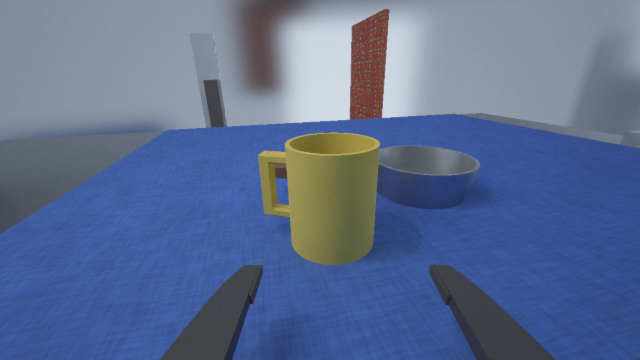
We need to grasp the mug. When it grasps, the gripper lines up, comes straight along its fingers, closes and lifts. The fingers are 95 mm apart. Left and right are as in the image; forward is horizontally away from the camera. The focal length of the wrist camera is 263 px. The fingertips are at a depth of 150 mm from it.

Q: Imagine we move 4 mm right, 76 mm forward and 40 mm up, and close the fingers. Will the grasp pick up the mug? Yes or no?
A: Yes
